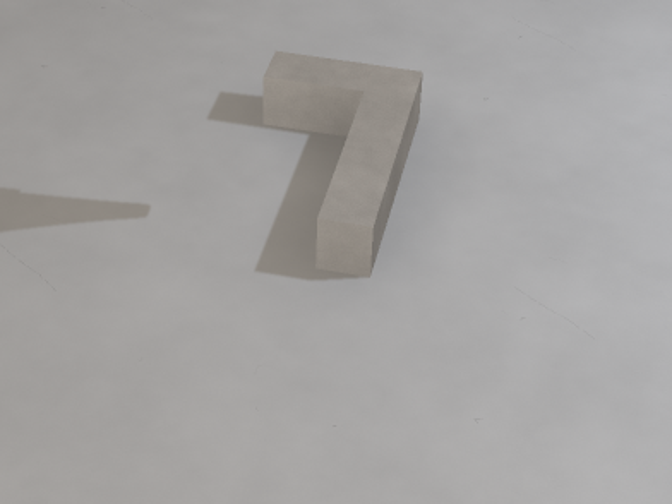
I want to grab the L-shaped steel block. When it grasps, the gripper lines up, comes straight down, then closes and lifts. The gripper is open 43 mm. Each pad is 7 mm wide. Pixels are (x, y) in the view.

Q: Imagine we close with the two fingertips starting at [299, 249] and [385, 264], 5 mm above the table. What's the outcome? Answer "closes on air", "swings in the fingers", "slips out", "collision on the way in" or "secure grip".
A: swings in the fingers
